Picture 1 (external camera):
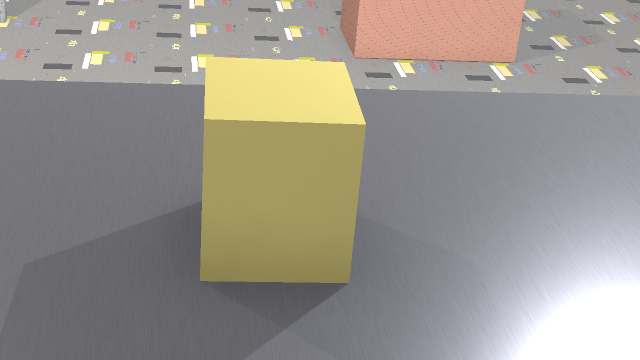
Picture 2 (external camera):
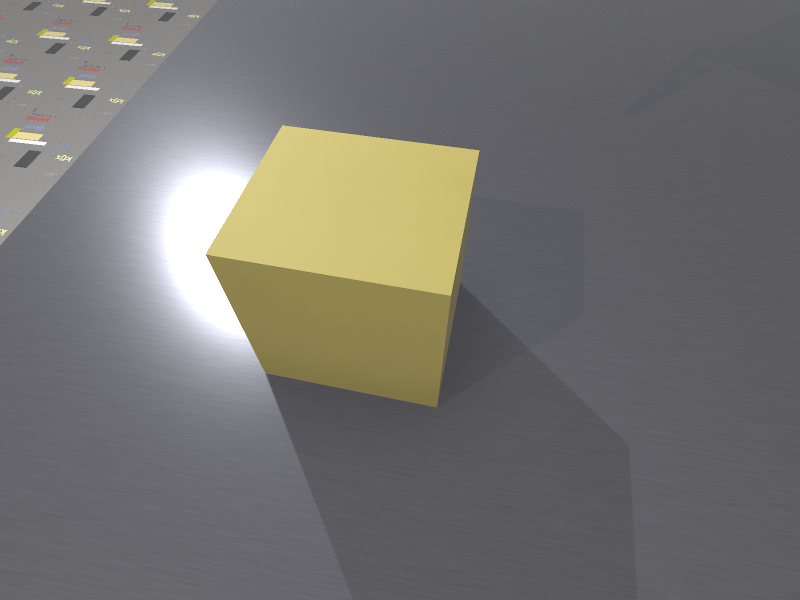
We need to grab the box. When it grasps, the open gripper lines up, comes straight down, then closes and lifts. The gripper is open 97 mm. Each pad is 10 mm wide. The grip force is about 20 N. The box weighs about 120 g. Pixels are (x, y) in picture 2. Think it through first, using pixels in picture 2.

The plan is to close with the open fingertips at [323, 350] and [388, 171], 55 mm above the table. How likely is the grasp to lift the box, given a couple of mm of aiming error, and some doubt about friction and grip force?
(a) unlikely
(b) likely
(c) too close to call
Way in: clear.
The fingers overlap it by 28 mm from their tips.
Width at the pads: 71 mm
Once gripped, the pads press on it head-on.
Weight: about 120 g
Center of mass: [362, 271], 3 mm horizontally from the middle of where it's gripped
The pads can hold that.
Answer: b
